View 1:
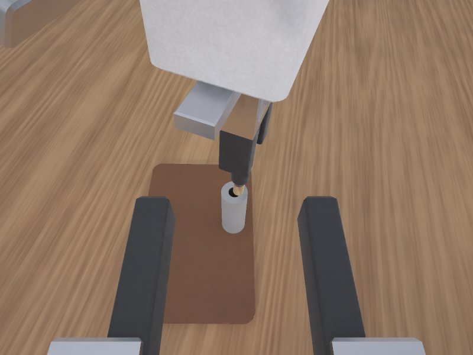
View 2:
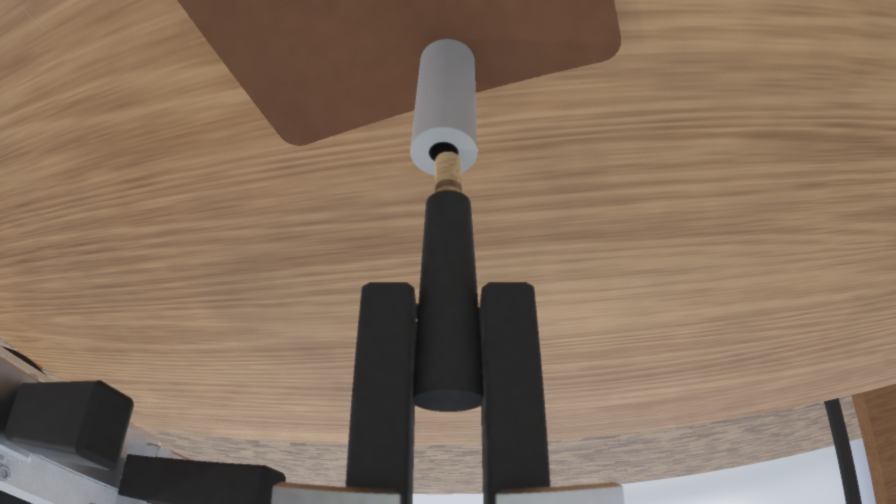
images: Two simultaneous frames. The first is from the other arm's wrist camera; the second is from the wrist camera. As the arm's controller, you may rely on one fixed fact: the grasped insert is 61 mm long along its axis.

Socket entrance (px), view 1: (234, 192)
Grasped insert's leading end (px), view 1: (238, 191)
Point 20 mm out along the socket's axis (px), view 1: (235, 173)
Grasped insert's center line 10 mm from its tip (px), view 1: (239, 182)
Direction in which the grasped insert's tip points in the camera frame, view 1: [-0.06, 0.58, 0.81]
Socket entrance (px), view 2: (443, 152)
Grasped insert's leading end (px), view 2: (448, 160)
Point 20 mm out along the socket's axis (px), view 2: (441, 214)
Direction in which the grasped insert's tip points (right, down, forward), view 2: [0.00, -0.82, 0.57]
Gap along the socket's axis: 0.6 mm
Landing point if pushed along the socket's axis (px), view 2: (448, 159)
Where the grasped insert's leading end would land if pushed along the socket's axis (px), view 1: (238, 191)
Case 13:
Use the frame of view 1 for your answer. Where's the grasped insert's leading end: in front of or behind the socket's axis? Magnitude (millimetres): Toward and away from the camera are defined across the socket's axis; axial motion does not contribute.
0.4 mm behind
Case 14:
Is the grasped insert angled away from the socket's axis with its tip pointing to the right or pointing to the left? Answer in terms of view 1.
Left
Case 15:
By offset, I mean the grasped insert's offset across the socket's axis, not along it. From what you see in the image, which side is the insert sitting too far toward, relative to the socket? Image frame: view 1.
The right
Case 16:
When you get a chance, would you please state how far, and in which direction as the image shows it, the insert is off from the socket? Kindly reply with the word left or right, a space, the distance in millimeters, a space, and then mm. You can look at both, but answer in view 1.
right 2.3 mm
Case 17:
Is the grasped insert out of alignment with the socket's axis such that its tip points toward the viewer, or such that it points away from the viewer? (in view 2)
Toward
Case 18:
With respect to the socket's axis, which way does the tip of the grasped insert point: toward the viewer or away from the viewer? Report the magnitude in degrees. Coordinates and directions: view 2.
1.7° toward
